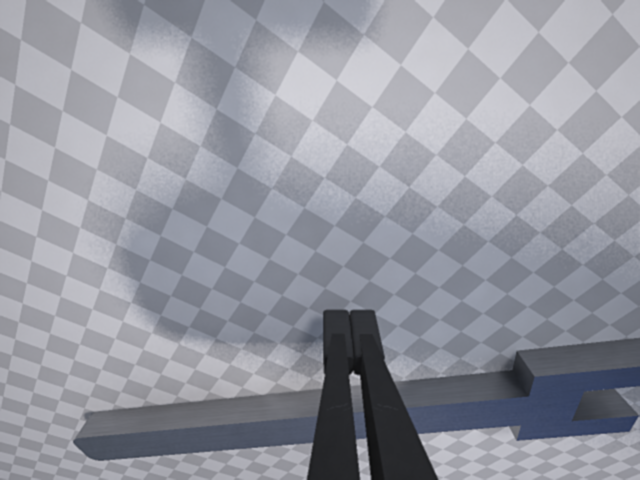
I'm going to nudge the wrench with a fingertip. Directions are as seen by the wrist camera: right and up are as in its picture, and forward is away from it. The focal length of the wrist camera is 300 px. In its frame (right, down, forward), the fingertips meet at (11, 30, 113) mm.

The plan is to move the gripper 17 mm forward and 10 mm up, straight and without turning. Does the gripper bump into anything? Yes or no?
Yes

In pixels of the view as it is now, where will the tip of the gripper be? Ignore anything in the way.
(345, 285)

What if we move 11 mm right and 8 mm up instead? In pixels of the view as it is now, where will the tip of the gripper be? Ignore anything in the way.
(377, 296)

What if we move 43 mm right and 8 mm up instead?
(464, 298)

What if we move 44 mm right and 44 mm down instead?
(466, 435)

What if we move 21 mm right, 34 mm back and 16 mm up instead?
(443, 291)

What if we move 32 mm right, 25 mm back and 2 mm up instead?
(464, 332)

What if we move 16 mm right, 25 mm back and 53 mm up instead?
(412, 161)
